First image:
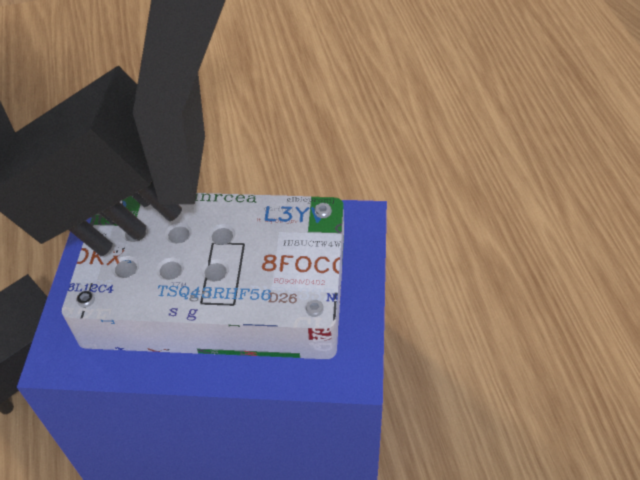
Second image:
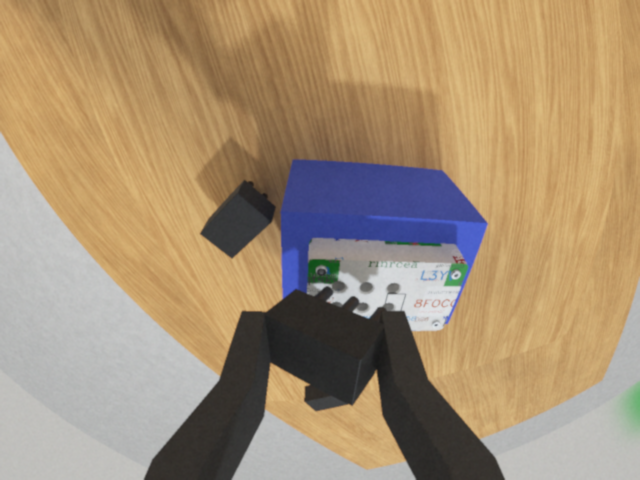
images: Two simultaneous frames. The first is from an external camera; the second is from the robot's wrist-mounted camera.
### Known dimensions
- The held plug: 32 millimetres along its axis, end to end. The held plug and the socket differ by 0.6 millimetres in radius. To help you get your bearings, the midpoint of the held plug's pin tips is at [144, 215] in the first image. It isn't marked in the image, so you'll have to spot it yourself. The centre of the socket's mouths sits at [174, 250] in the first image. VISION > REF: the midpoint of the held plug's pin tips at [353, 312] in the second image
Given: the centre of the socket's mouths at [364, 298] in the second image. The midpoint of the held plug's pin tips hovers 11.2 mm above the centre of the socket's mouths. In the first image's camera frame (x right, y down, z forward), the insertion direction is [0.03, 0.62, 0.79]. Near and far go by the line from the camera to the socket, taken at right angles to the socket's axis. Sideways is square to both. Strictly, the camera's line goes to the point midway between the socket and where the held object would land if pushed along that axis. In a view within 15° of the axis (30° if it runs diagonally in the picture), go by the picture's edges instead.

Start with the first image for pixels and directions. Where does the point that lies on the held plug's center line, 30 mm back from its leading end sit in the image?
[57, 137]

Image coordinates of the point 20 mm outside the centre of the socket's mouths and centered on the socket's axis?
[159, 201]

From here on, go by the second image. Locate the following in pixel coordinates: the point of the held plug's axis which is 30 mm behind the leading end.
[311, 357]

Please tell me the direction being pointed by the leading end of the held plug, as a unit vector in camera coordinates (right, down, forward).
[0.54, -0.36, 0.76]

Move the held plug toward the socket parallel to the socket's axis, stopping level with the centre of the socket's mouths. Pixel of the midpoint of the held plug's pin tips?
[351, 294]

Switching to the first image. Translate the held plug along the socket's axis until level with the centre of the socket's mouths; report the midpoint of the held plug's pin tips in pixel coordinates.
[153, 242]

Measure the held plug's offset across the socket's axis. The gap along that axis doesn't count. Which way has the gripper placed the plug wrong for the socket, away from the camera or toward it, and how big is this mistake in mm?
Away from the camera, 4.8 mm.

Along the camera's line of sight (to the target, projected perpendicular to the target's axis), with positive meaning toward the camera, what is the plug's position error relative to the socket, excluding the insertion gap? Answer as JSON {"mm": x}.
{"mm": -4.8}

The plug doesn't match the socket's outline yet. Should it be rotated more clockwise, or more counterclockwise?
It should be rotated more clockwise.

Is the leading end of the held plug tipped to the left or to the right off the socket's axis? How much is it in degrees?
right, 27°

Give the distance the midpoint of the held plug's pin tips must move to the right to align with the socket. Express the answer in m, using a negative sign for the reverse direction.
0.0047

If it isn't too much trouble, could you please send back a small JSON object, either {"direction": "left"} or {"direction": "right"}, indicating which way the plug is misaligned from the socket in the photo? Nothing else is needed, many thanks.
{"direction": "left"}

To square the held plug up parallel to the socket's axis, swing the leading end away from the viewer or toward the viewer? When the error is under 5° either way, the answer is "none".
away

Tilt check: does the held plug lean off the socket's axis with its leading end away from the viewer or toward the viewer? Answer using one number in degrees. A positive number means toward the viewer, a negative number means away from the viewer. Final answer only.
20

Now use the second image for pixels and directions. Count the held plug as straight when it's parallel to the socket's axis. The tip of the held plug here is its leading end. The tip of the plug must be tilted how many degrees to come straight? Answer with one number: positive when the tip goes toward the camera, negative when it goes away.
+14°

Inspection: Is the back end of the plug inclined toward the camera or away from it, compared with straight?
The back end is inclined 14° toward the camera.

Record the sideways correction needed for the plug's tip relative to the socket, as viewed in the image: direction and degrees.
Left, 31°

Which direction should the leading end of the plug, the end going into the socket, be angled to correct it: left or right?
left
